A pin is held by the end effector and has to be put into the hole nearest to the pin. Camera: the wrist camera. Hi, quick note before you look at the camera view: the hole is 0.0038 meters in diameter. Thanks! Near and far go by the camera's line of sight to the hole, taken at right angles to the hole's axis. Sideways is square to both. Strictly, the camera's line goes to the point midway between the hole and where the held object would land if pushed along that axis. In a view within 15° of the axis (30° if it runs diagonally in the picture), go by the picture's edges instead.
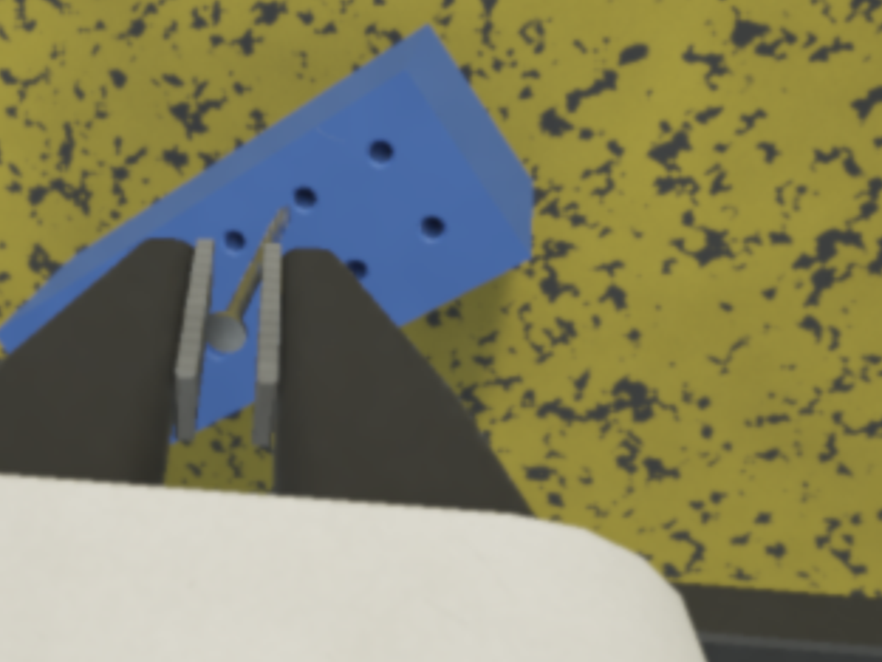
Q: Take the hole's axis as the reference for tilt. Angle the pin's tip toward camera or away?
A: away
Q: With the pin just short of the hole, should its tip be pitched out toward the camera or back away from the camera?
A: Back away from the camera
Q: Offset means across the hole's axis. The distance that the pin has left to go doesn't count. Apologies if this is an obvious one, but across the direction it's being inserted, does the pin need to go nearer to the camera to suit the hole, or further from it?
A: further
